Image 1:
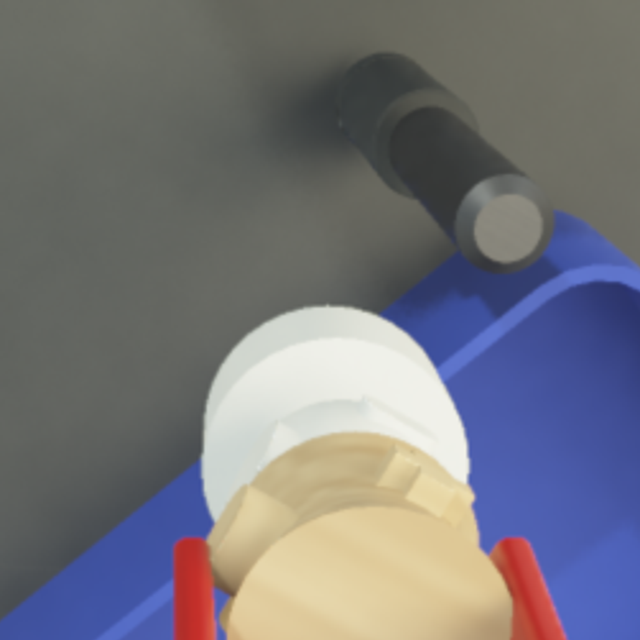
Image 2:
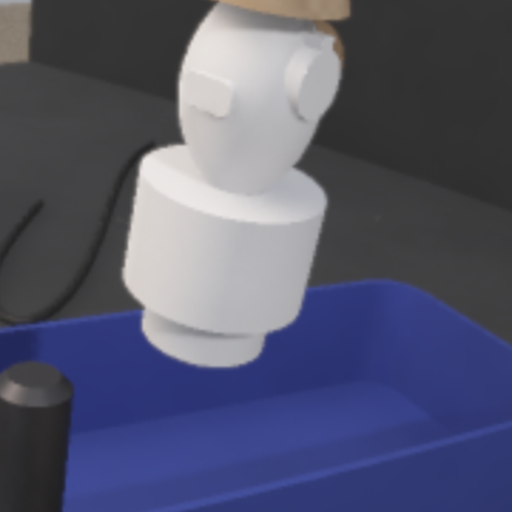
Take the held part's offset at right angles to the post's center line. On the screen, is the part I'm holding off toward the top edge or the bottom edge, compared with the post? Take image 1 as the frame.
bottom
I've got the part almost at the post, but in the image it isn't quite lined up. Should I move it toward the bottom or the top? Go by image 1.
top
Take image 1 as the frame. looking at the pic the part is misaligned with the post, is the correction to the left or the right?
to the right
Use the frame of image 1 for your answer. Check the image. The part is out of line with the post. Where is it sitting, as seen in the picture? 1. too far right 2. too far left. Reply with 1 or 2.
2
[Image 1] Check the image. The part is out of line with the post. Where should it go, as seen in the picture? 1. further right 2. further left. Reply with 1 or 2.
1
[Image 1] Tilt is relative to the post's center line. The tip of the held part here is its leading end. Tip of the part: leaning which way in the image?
Right
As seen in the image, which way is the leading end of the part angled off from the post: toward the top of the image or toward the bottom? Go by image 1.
bottom
